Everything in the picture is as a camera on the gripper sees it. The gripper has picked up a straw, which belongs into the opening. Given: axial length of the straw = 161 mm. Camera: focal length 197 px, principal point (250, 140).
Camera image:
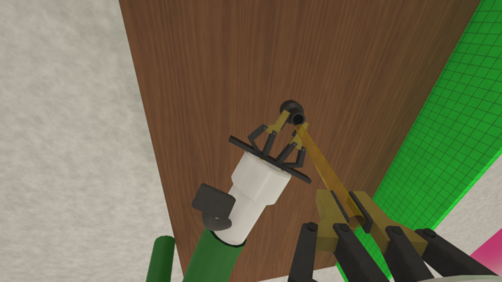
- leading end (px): (299, 127)
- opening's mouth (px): (298, 119)
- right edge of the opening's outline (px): (303, 119)
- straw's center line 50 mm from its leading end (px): (308, 142)
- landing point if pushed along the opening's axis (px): (297, 126)

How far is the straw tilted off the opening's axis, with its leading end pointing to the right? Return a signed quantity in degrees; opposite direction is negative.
2

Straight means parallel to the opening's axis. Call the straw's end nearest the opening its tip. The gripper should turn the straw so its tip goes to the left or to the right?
So the tip goes to the left.

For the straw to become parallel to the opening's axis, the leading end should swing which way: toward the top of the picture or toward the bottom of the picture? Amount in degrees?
down, 2°

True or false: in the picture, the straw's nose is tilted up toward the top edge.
True

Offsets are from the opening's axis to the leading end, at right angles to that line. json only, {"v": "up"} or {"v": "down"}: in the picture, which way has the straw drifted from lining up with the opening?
{"v": "down"}

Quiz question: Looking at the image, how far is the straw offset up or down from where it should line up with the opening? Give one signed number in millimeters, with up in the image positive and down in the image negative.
-9.0 mm
